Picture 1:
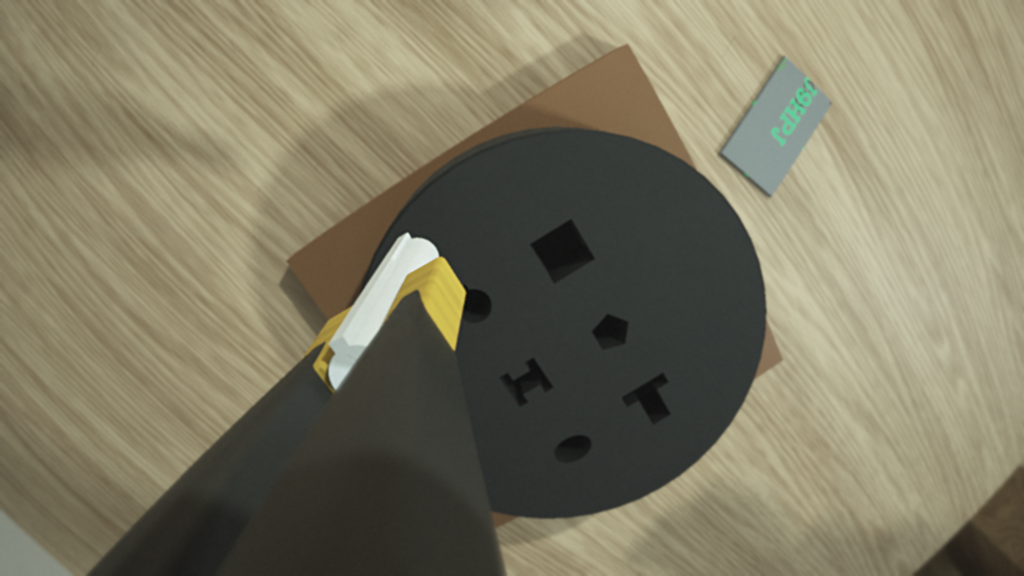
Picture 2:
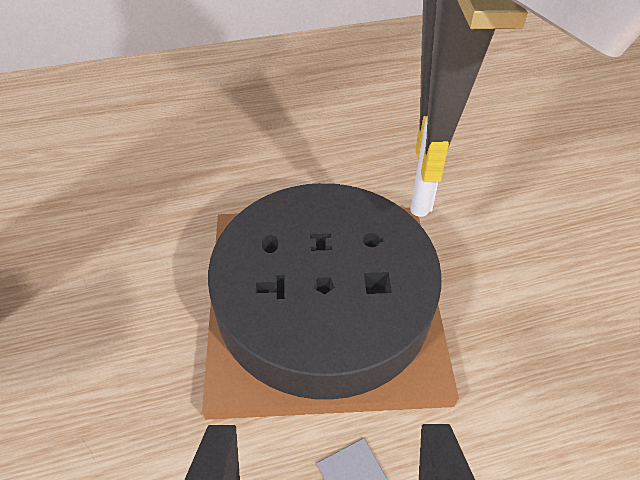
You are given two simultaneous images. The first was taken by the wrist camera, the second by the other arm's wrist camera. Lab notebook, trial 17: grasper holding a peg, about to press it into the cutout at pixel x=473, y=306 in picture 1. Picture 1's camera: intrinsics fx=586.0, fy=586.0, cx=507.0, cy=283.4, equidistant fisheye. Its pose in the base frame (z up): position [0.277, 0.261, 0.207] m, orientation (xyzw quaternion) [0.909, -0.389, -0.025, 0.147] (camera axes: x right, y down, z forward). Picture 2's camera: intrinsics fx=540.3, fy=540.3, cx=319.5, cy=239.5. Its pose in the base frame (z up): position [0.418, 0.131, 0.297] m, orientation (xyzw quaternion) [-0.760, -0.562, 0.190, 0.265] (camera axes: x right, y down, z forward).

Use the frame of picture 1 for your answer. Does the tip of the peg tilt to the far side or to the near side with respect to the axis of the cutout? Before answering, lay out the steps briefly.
Tip at (417, 258)
10 mm back along its center line: (411, 271)
If it were straight, that would be at (414, 269)
The difference has a component of 2.4 px to the far side
At about 4.26 px/mm, that's 2.4 / 4.26 = 0.6 mm
Its tail end leans asin(0.6 / 10) = 3° that way, so its tip points to the near side
Answer: near side
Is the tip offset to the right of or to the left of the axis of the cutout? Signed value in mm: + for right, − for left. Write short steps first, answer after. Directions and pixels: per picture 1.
Tip at (417, 258), cutout at (473, 306)
Gap along the axis ≈ 25.1 mm
Pushed straight in, it lands at (424, 236)
Its miss has a component of 55.4 px left
Scale that way ≈ 3.47 px/mm
Offset = 55.4 / 3.47 = 16.0 mm
Answer: -16.0
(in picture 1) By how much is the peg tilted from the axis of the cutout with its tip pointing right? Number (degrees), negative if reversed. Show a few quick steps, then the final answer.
Tip at (417, 258)
10 mm back along its center line: (411, 271)
If it were straight, that would be at (414, 269)
The difference has a component of 2.8 px left
At about 4.4 px/mm, that's 2.8 / 4.4 = 0.6 mm
Its tail end leans asin(0.6 / 10) = 3° that way, so its tip points right
Answer: +3
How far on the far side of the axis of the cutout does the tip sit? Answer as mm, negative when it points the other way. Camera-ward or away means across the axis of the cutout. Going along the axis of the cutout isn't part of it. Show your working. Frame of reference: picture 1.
Picture 1: tip at (417, 258), cutout at (473, 306)
Picture 2: tip at (419, 210), cutout at (371, 240)
Let g be the gap along the axis, d the offset away from picture 1's camera, and s the offset to the right in picture 1
s ≈ -16.0 mm
In picture 1 it looks -12.1 mm out along the axis: 0.32 g + 0.94 d + 0.14 s = -12.1
In picture 2 it looks 20.3 mm out along the axis: 0.62 g + 0.34 d - 0.7 s = 20.3
Solving: g = 25.1 mm, d = -19.0 mm
Answer: -19.0
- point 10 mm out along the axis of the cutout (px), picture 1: (474, 317)
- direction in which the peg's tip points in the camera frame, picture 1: [0.00, -0.33, 0.94]
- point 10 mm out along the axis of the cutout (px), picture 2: (372, 229)
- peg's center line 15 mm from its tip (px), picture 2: (423, 190)
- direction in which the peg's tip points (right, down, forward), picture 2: [0.00, 0.68, 0.73]
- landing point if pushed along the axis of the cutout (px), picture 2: (413, 237)
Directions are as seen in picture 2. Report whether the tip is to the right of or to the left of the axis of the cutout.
right
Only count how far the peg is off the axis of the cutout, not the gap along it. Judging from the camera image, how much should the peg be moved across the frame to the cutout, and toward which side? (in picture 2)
24.0 mm toward the left
